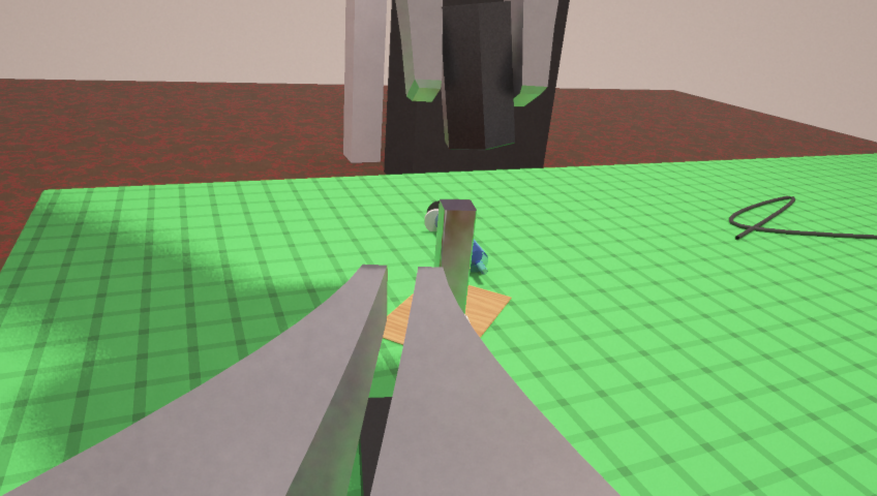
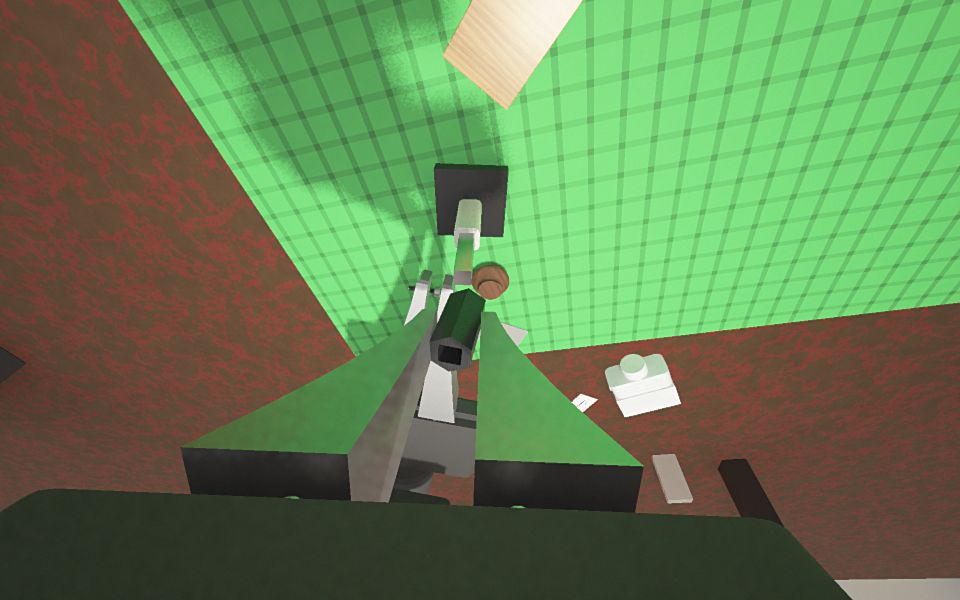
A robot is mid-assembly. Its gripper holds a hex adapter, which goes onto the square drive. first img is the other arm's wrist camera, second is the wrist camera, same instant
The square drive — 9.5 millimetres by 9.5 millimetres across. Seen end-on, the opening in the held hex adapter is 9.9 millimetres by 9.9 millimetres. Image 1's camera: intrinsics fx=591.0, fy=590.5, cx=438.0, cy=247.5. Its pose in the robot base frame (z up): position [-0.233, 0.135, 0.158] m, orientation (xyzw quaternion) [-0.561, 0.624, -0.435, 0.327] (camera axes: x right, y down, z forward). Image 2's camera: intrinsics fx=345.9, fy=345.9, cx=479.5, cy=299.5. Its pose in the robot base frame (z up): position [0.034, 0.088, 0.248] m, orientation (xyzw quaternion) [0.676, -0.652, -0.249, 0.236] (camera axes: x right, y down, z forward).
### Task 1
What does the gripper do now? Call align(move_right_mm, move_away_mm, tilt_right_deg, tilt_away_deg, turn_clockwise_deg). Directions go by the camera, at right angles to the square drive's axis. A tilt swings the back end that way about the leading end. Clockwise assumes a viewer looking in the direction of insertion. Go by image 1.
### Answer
align(-4.1, 1.1, 9, -2, -4)
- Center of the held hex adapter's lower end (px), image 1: (479, 142)
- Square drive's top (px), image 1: (457, 204)
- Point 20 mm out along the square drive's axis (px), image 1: (464, 136)
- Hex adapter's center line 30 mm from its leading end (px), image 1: (472, 26)
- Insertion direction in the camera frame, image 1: [-0.08, 0.91, 0.41]
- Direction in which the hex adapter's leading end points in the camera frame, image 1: [0.08, 0.93, 0.37]
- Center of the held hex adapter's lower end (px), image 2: (467, 304)
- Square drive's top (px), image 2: (462, 278)
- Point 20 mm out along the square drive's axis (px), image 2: (459, 302)
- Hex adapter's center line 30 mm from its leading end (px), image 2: (452, 346)
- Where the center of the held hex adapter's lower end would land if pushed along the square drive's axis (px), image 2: (469, 281)
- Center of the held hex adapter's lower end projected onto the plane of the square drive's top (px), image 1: (471, 207)

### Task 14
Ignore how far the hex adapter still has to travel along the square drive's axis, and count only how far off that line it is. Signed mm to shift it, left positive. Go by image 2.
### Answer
3.9 mm

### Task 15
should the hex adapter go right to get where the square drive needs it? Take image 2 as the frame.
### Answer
no

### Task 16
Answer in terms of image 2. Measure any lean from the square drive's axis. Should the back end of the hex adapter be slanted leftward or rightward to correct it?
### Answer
It should be slanted rightward.

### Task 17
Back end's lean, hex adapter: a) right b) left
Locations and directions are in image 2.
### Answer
b

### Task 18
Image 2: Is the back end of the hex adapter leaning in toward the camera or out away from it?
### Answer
toward

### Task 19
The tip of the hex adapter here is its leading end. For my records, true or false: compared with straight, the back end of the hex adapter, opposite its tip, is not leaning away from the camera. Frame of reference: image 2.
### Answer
True
